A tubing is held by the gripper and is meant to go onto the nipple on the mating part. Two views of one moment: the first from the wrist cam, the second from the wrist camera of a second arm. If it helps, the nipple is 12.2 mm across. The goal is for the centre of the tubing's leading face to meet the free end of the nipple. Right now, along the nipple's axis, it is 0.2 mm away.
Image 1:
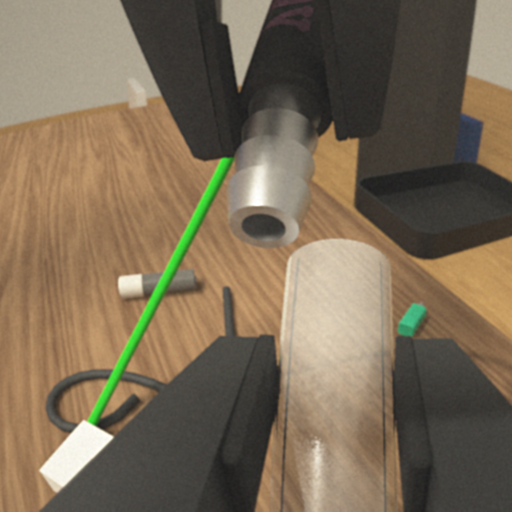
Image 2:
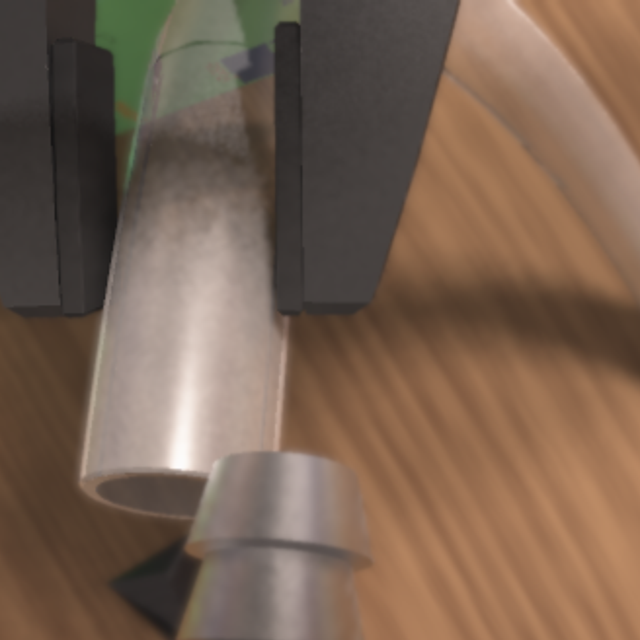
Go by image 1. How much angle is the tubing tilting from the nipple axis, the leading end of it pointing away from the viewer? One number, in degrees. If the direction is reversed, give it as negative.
0
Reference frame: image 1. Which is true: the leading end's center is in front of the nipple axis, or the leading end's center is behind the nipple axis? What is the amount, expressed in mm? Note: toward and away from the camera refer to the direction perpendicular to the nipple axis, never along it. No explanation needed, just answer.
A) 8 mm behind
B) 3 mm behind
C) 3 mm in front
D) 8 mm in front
A
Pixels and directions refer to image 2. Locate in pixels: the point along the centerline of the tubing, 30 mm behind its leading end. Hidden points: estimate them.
(215,168)
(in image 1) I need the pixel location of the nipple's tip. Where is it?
(263,227)
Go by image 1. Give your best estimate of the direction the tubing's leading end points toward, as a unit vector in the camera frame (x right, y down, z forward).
[-0.01, -0.82, 0.58]
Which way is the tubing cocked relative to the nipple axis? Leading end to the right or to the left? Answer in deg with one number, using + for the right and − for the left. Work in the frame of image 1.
-1
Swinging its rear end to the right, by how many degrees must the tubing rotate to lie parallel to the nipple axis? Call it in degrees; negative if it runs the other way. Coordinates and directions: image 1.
-1
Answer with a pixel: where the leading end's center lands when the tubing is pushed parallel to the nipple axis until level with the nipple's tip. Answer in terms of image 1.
(339,266)
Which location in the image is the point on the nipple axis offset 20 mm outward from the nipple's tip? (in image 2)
(308,210)
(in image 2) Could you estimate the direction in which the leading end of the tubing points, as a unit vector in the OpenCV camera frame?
[-0.06, 0.98, -0.21]
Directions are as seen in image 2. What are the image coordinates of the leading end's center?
(176,498)
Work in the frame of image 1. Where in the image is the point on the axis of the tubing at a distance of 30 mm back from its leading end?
(333,475)
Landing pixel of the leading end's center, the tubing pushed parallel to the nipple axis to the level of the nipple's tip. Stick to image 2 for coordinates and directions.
(176,501)
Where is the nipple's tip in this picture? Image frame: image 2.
(285,472)
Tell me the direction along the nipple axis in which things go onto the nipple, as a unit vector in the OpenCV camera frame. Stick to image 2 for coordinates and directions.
[-0.07, 0.97, -0.21]
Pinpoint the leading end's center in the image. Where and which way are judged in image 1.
(339,267)
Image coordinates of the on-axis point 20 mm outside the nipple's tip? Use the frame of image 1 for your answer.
(243,369)
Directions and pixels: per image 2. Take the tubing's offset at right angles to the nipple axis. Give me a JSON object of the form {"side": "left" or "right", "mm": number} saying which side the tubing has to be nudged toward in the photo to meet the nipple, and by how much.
{"side": "right", "mm": 8}
